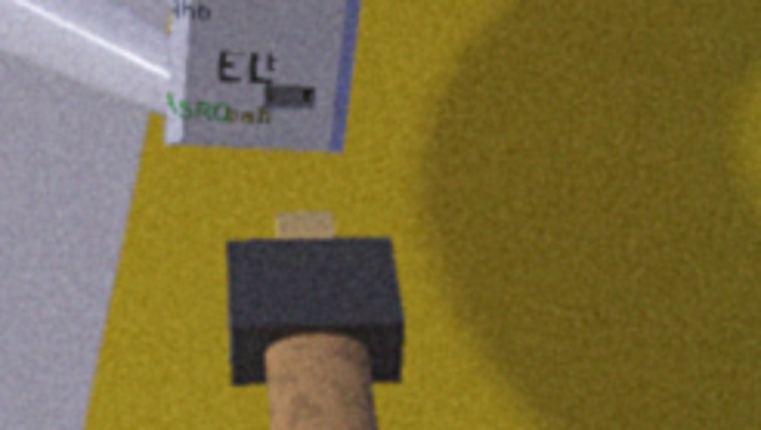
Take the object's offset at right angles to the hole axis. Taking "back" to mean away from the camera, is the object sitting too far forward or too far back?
too far forward
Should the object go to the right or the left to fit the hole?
It should go to the left.
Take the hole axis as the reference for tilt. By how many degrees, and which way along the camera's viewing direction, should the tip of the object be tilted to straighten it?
2° toward the camera
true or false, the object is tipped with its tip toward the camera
false
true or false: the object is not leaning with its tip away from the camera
false
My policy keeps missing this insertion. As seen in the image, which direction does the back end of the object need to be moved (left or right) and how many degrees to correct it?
Left, 2 degrees
